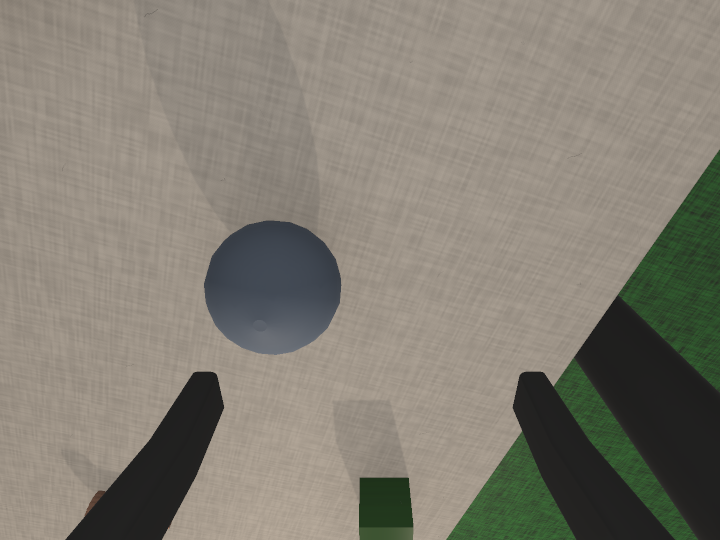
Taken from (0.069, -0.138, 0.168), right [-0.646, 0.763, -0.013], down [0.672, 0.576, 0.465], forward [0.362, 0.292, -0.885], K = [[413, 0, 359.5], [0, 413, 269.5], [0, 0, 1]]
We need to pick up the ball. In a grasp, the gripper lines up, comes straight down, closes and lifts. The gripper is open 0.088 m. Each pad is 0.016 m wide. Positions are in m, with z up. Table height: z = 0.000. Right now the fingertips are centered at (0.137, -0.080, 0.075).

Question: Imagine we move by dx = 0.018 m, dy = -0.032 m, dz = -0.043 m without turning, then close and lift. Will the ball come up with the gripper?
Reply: Yes.
